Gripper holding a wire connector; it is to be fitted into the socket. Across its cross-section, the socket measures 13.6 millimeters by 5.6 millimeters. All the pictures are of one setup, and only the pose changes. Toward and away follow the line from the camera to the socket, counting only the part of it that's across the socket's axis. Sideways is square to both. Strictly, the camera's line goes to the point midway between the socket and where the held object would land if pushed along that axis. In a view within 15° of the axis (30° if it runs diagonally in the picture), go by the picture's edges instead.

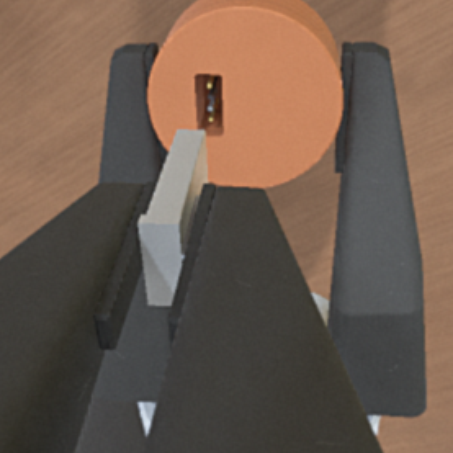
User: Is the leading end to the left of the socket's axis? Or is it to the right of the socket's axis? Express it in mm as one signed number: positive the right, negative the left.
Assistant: +0.2
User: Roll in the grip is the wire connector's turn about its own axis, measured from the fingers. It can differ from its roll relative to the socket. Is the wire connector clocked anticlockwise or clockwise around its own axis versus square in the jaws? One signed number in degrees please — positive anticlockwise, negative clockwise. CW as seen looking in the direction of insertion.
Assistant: 0
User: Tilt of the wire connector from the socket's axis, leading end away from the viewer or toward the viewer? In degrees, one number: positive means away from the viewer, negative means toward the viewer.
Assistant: 0
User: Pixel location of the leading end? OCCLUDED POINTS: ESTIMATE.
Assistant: [193, 162]
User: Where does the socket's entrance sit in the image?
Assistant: [209, 106]
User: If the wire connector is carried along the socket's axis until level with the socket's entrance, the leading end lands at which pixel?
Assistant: [209, 106]
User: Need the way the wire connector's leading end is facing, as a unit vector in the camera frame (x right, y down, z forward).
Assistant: [0.11, -0.58, 0.81]

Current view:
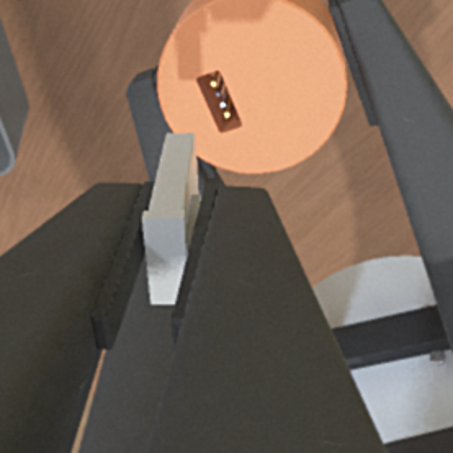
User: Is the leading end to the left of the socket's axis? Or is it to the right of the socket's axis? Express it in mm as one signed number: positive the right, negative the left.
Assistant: -3.2
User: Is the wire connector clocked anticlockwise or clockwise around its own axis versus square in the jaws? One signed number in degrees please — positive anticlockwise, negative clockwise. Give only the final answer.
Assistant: 0
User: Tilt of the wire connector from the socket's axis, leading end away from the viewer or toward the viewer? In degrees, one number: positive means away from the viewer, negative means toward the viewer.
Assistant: +4
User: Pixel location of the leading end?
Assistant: [182, 166]
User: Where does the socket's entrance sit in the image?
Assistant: [219, 102]
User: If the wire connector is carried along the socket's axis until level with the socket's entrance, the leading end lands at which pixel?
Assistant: [204, 98]
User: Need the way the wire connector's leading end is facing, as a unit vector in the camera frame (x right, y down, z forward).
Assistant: [0.03, -0.54, 0.84]

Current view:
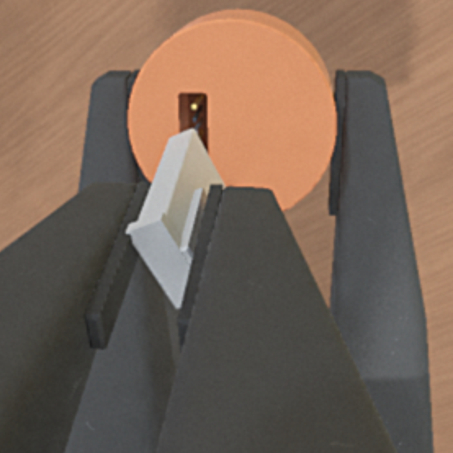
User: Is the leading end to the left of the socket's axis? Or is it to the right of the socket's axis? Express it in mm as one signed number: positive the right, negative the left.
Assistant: +3.7
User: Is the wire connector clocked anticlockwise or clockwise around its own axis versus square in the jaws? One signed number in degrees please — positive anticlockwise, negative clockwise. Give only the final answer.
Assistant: +25
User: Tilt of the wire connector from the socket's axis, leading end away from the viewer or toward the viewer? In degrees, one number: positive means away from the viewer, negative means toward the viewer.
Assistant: -9
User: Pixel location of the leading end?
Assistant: [198, 163]
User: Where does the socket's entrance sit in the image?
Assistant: [193, 128]
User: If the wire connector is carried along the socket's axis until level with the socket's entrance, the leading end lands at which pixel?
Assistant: [207, 143]
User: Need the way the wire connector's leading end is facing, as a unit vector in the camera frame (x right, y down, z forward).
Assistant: [0.11, -0.57, 0.81]

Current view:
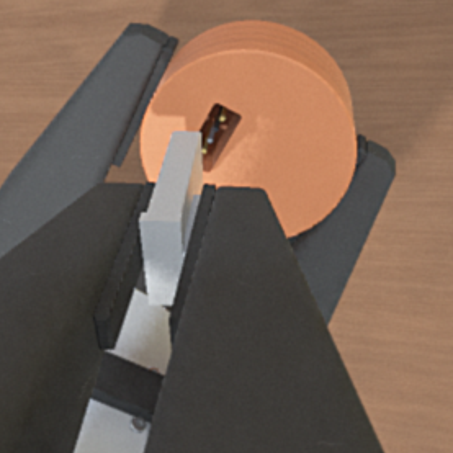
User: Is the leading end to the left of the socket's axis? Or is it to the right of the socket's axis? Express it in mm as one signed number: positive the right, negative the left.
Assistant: -2.8
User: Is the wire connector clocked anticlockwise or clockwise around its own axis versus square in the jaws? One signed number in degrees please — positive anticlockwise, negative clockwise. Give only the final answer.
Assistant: 0
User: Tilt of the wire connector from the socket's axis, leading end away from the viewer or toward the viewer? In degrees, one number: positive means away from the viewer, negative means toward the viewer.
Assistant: +1
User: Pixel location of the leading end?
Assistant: [188, 164]
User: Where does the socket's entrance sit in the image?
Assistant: [212, 139]
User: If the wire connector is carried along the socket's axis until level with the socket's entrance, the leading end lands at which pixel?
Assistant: [193, 147]
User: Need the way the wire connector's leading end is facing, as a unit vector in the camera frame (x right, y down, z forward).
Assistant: [0.07, -0.56, 0.82]

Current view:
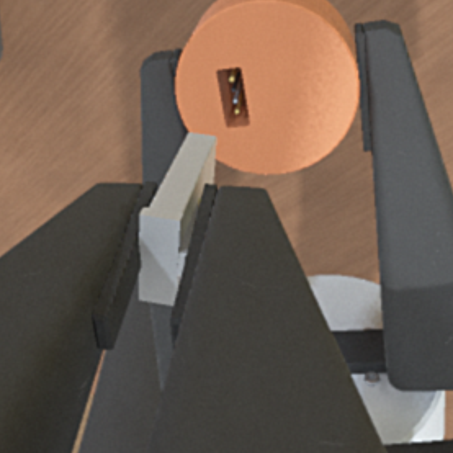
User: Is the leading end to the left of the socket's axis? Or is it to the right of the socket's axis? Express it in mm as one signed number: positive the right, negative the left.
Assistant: -2.0
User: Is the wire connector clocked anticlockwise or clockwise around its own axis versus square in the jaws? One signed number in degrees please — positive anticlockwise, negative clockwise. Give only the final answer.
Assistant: -6
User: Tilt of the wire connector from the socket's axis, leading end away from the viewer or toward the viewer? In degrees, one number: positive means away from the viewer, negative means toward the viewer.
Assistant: +1
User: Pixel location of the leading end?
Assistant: [200, 167]
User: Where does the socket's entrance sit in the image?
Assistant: [233, 98]
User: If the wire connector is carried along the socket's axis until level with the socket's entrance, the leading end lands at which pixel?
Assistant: [225, 93]
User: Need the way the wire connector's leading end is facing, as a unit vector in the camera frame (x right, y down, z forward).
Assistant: [0.17, -0.53, 0.83]

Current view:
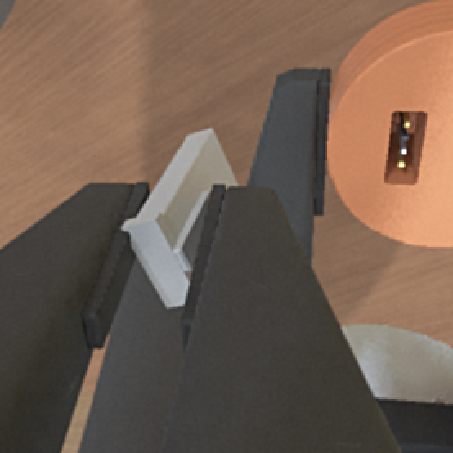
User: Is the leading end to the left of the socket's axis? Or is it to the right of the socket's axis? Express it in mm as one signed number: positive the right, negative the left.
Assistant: -31.6
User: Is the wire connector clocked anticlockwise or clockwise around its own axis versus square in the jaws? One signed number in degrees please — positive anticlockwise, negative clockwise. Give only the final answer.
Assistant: +22
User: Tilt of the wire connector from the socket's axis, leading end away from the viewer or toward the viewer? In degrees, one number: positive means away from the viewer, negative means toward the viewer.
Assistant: -1
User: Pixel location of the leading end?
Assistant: [214, 163]
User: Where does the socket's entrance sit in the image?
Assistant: [405, 149]
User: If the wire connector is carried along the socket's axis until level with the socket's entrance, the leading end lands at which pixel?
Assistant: [215, 161]
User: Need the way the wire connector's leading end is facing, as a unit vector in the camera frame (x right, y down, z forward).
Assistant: [0.24, -0.57, 0.78]

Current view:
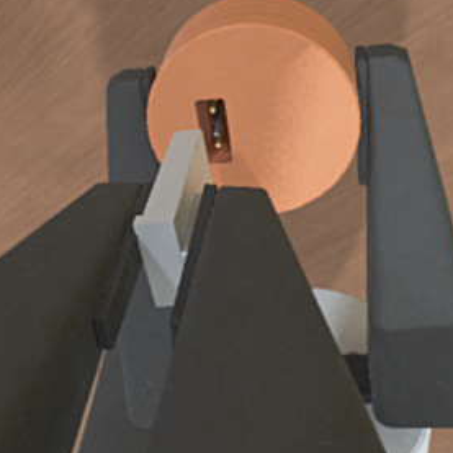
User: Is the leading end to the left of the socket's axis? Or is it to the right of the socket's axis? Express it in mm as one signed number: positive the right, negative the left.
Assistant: -2.1
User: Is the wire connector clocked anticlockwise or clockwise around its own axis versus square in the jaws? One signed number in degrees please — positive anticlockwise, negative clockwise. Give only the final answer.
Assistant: +8
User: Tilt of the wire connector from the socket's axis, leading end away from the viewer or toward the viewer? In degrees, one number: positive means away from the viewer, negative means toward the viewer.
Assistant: +2
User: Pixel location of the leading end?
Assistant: [194, 163]
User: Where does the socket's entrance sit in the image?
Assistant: [214, 132]
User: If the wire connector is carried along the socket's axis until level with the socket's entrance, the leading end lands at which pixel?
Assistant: [202, 132]
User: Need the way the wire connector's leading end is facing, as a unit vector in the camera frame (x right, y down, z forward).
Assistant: [0.11, -0.57, 0.81]

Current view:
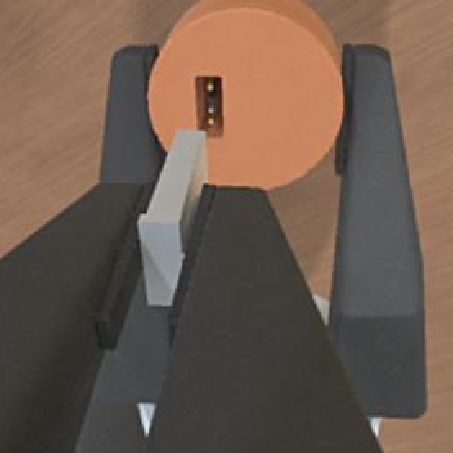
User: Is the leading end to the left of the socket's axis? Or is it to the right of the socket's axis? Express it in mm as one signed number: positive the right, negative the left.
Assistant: 0.0
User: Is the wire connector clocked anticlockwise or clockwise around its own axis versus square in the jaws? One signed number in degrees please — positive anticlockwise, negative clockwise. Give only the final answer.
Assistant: 0
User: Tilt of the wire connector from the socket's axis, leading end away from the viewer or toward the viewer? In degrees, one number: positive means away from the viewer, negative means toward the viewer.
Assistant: 0
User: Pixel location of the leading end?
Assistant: [193, 163]
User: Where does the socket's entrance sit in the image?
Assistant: [209, 108]
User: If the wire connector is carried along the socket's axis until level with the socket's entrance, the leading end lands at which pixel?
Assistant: [209, 108]
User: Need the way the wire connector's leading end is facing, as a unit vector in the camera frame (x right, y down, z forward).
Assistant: [0.11, -0.57, 0.81]
